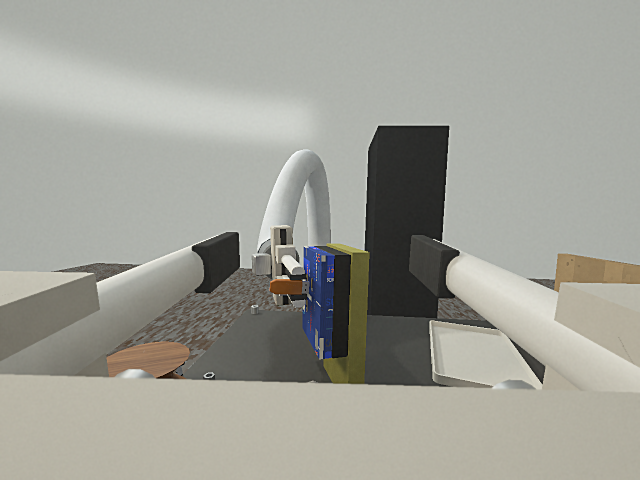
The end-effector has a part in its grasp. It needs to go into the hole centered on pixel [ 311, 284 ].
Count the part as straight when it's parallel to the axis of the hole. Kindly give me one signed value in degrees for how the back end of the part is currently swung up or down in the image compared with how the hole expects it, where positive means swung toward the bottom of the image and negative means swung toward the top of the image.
-4°

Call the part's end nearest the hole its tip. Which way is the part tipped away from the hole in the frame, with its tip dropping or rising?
dropping

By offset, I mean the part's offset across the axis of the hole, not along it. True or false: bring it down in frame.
False

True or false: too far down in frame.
True
